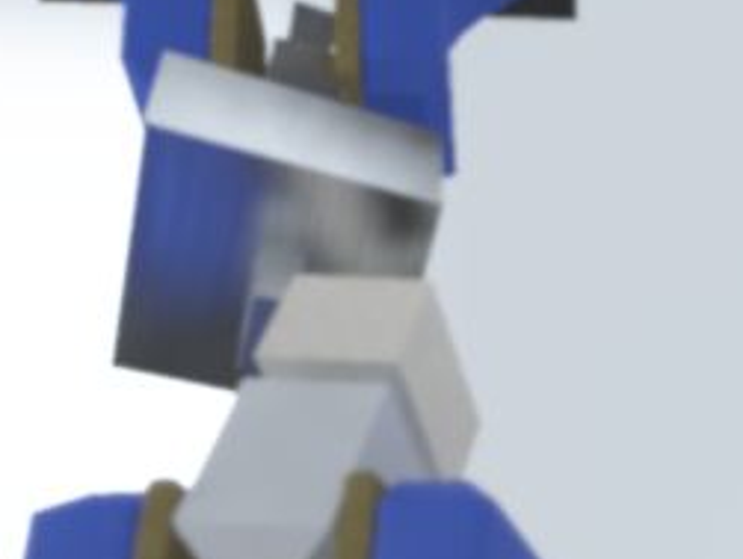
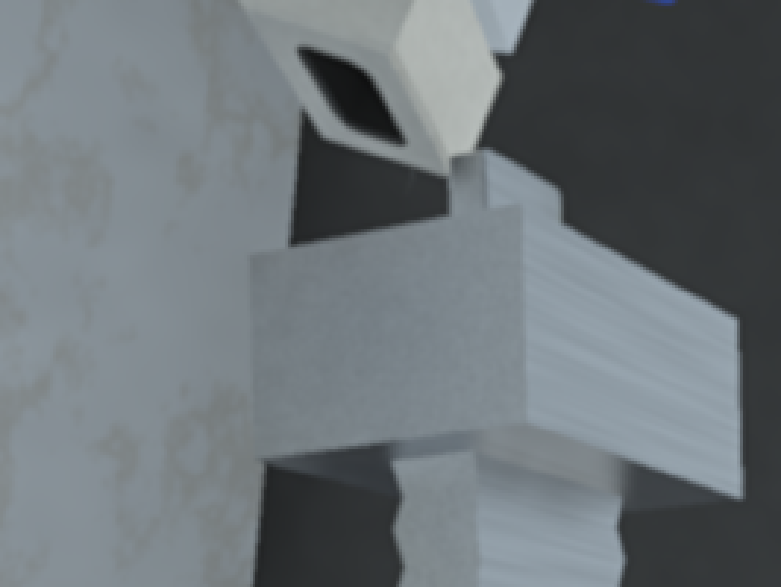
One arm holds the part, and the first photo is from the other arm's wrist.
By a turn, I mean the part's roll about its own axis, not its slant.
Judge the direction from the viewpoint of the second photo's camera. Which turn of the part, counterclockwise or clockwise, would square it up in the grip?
Clockwise
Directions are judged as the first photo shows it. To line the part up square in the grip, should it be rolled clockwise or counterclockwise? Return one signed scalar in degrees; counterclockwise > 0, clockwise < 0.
17.8
